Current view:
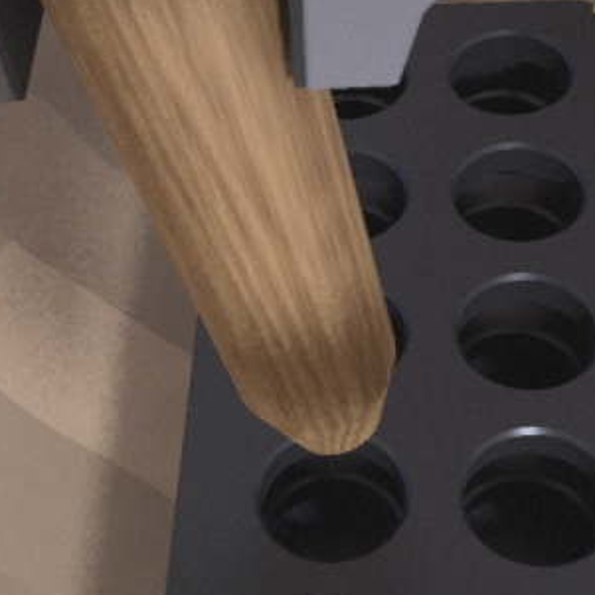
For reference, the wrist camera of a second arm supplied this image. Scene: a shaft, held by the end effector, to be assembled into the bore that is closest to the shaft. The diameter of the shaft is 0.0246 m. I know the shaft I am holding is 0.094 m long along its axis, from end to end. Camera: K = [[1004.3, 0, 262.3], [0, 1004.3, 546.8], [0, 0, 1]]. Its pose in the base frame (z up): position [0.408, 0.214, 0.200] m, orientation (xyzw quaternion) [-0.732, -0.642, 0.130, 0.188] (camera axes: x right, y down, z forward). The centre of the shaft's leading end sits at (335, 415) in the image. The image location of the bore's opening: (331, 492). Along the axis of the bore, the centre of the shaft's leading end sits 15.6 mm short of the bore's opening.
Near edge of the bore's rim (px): (334, 558)
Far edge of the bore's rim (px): (328, 430)
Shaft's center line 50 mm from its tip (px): (245, 178)
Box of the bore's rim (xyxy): [258, 431, 405, 557]
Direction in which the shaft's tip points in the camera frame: [0.28, 0.46, 0.85]
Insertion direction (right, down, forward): [0.09, 0.45, 0.89]
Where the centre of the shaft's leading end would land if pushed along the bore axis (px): (337, 465)
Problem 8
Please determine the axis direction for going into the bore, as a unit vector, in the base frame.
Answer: [0.03, 0.13, -0.99]
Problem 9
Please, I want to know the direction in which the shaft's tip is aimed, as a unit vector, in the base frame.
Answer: [0.08, 0.32, -0.95]
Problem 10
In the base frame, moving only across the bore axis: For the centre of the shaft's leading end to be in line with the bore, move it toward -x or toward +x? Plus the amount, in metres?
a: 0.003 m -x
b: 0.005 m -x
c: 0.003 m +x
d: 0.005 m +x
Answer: d
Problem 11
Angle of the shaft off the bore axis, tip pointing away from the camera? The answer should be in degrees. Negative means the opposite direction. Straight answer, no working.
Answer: -1.7
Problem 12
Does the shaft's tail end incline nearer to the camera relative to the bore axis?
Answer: No
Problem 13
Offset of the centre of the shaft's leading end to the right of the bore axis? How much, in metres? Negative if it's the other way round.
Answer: +0.001
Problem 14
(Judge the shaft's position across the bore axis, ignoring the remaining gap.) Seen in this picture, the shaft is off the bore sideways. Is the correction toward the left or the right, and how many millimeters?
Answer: Toward the left, 1 mm
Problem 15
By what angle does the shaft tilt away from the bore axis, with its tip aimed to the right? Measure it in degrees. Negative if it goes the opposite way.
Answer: +11.0
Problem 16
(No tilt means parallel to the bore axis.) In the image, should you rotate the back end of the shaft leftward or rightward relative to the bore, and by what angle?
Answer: Rightward, 11.0°
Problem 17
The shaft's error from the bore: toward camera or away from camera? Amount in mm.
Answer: Away from camera, 5 mm.
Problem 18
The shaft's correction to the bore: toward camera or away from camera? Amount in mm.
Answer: Toward camera, 5 mm.
